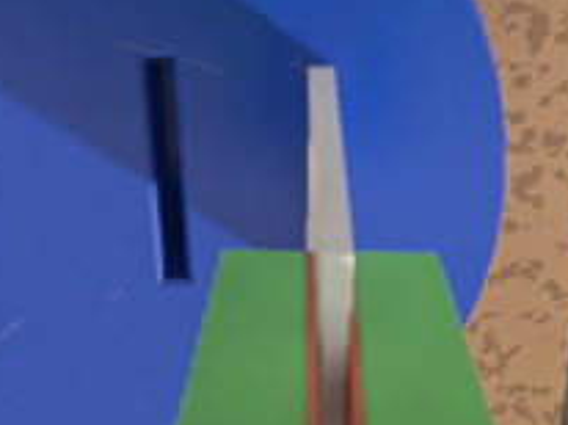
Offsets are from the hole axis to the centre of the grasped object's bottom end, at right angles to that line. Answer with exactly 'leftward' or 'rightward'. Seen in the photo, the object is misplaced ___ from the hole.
rightward

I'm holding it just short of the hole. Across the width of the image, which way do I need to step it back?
To the left.

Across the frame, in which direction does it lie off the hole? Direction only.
right
